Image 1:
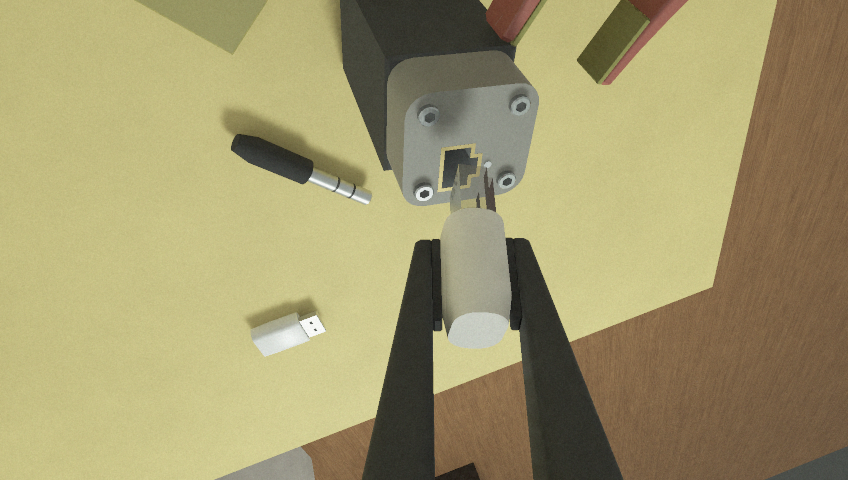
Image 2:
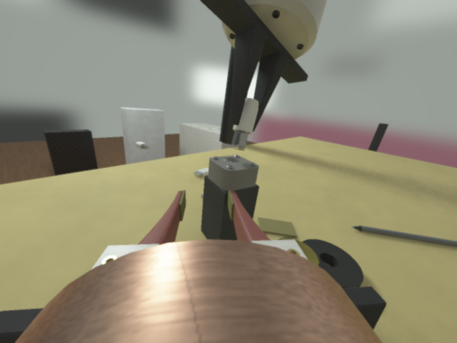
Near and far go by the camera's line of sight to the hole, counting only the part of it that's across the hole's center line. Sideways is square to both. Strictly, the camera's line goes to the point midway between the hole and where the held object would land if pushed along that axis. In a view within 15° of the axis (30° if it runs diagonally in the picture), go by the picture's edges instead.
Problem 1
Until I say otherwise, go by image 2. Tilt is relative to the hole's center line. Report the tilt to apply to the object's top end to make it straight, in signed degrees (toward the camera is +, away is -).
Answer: +16°
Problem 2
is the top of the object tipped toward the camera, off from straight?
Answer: no
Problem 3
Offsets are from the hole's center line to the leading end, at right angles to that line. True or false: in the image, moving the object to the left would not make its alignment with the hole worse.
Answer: True
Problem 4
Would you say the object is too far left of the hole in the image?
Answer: No
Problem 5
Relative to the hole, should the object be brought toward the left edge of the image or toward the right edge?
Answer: It should be brought toward the left edge.
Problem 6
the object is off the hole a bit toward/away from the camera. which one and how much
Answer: toward, 2.3 mm
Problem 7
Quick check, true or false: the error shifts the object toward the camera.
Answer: True
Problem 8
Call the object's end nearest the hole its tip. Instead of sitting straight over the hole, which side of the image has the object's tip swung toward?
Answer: Left
